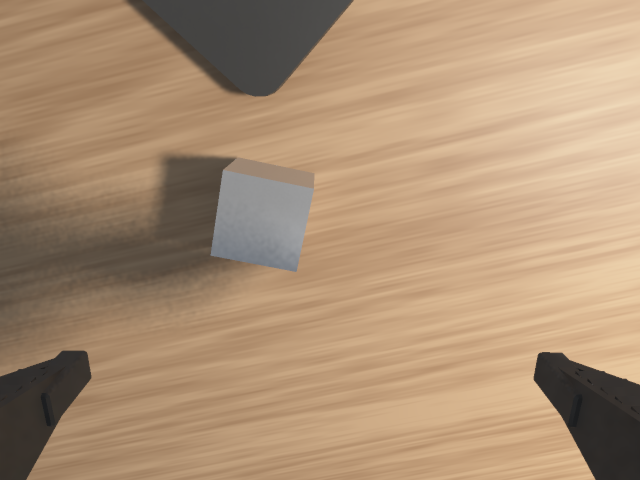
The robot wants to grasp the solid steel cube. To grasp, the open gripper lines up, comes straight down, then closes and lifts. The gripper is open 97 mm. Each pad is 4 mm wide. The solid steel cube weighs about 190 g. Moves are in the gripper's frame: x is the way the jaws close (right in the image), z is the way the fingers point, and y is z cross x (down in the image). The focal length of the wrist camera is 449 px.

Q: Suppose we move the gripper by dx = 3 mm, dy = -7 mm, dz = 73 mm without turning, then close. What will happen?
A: It's held firmly, and lifts cleanly.
